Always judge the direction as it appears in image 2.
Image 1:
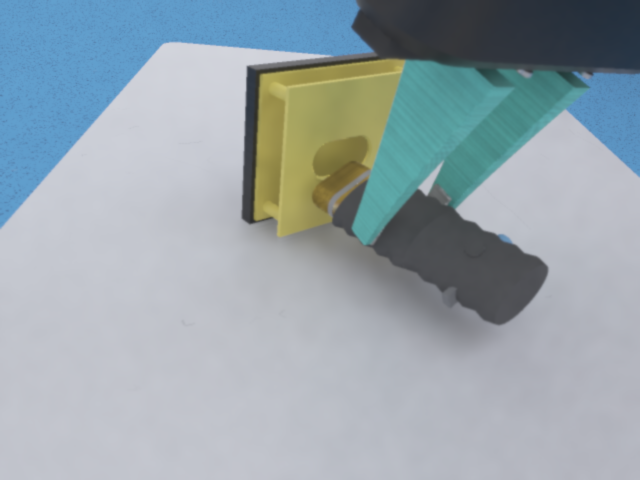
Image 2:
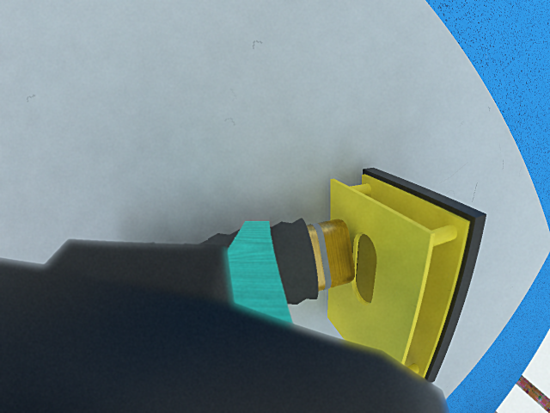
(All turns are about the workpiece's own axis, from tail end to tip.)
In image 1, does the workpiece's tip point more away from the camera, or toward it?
away
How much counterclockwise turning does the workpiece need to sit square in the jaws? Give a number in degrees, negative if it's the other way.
-30
